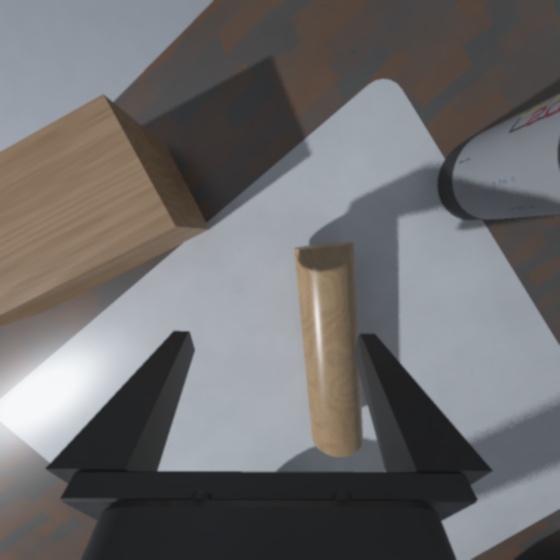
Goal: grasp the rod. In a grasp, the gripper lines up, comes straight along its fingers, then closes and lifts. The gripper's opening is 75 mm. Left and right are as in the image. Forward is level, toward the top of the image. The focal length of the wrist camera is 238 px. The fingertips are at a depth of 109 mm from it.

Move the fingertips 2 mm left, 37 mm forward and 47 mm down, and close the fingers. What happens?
A finger hits the rod on the way in.
